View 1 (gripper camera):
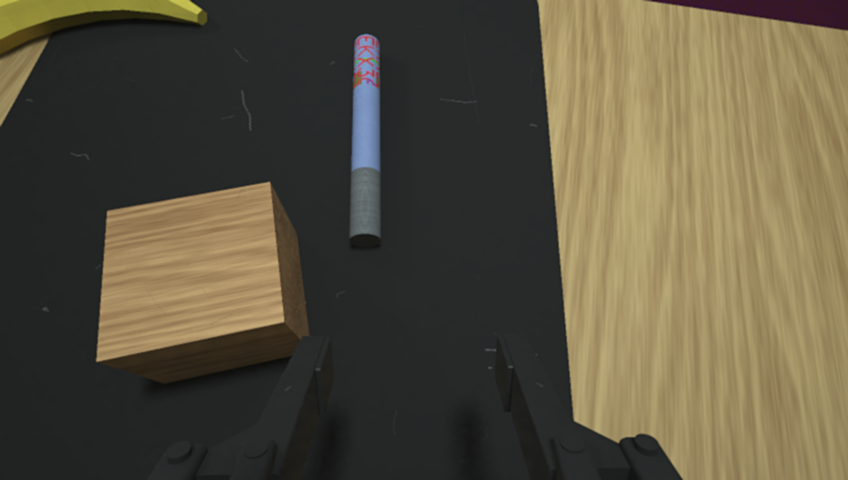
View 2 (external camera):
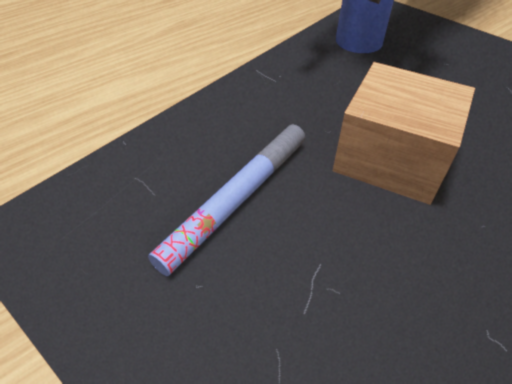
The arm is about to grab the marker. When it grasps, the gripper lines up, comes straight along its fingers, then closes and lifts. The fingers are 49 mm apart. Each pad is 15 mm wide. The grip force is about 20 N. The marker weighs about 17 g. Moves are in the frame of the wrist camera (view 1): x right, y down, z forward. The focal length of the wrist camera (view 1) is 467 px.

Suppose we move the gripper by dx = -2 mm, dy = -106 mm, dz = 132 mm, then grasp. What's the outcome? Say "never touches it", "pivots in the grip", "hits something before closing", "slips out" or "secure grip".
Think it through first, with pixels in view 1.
Open fingertips: (374, 117) and (458, 117)
Their height above the table: 11 mm
Way in: a finger hits the marker at (364, 133).
Answer: hits something before closing

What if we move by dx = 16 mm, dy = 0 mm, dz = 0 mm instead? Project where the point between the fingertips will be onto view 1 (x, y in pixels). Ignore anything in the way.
(469, 356)

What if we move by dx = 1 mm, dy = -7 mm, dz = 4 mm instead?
(416, 330)

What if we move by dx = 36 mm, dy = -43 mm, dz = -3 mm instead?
(537, 213)
